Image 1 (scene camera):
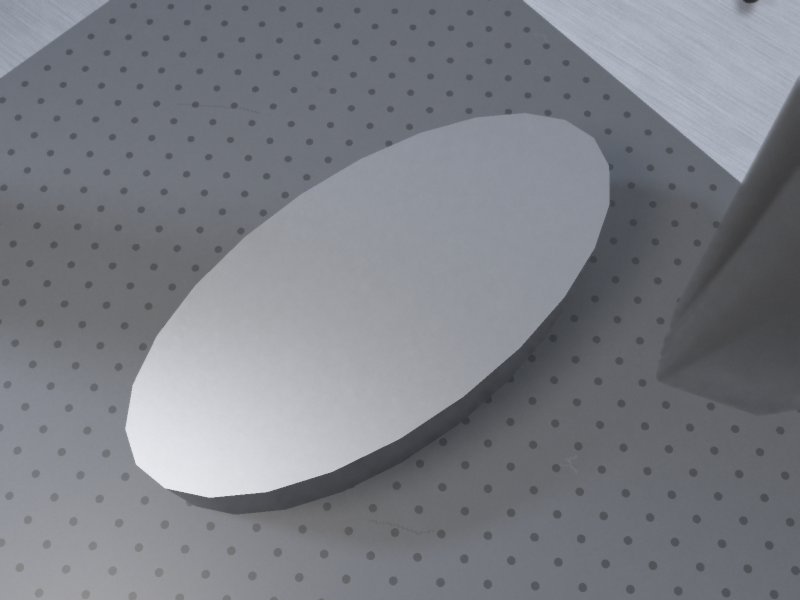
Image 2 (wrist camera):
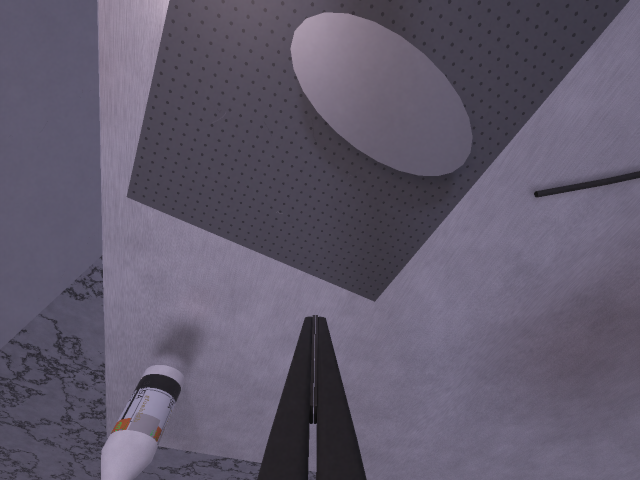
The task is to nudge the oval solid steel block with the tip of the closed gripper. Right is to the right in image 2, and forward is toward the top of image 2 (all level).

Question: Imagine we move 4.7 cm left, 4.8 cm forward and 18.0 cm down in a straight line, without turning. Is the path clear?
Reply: Yes.
